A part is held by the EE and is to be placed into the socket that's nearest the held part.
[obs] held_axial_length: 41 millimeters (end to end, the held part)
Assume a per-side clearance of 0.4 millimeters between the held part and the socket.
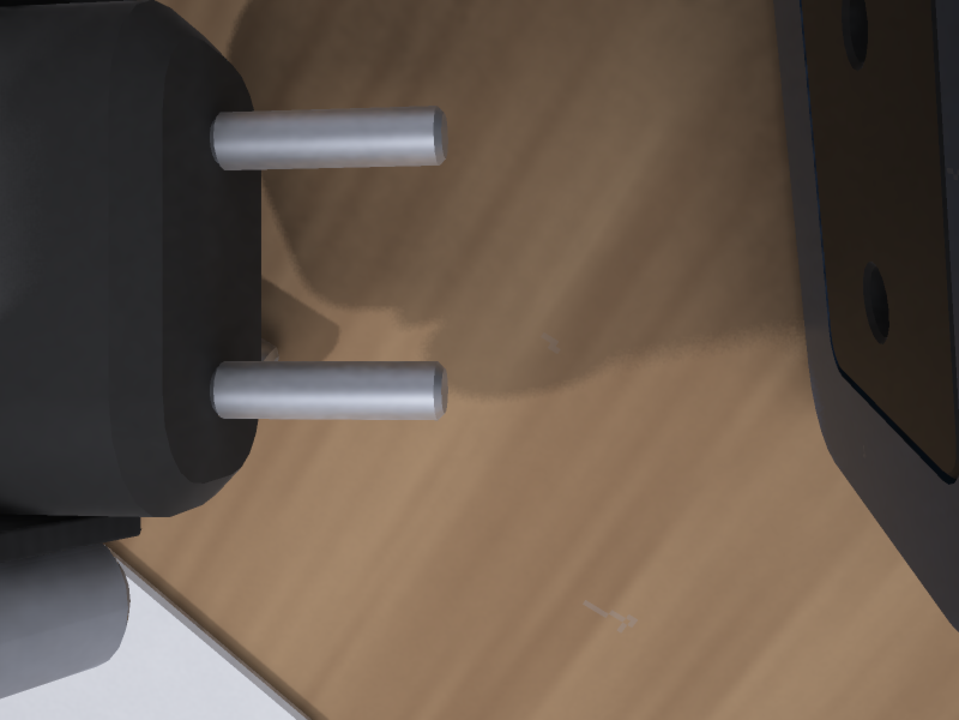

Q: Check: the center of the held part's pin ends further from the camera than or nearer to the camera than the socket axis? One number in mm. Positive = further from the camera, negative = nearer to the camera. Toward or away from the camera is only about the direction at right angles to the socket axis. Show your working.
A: Tip at (444, 263), socket at (865, 168)
Gap along the axis ≈ 30.1 mm
Pushed straight in, it lands at (862, 194)
Its miss has a component of 5.7 px further from the camera
Scale that way ≈ 4.09 px/mm
Offset = 5.7 / 4.09 = 1.4 mm
=> 1.4

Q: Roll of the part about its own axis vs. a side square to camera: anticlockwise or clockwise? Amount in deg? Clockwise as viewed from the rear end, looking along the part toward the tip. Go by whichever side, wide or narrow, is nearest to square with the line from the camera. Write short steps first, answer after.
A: Across its tip, its midline runs from (444, 107) to (444, 418)
Square to the camera, that would run from (442, 104) to (447, 417)
So it's rolled about 6° anticlockwise
=> Anticlockwise, 6°

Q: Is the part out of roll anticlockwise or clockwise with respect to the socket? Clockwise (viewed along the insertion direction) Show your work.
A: Across its tip, its midline runs from (444, 107) to (444, 418)
Matched to the socket, that would run from (438, 102) to (450, 411)
So it's rolled about 15° anticlockwise
=> Anticlockwise

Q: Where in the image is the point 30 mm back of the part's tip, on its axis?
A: (64, 267)

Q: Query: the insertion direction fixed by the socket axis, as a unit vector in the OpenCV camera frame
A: [0.98, -0.15, -0.14]
